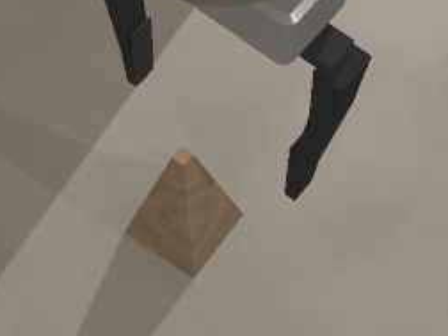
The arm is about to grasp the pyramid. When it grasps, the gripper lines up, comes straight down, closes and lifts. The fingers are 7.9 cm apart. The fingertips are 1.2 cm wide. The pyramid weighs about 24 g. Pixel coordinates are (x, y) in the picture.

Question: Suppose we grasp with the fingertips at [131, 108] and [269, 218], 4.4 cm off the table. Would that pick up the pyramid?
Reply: Yes
